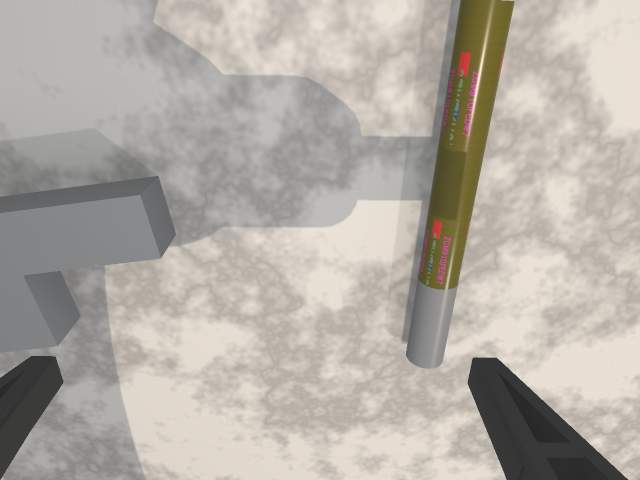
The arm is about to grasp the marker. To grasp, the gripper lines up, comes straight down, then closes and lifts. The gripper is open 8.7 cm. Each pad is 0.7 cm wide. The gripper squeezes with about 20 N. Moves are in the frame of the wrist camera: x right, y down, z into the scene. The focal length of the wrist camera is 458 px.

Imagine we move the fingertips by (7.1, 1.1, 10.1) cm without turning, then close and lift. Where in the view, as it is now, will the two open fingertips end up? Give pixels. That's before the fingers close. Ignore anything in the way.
(356, 328) and (557, 329)

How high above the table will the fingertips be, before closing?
0.7 cm

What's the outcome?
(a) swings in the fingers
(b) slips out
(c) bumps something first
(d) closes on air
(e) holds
e

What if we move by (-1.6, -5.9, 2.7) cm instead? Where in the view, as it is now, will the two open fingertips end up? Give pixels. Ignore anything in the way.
(57, 123) and (379, 126)

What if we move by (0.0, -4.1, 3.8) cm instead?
(132, 194) and (428, 197)
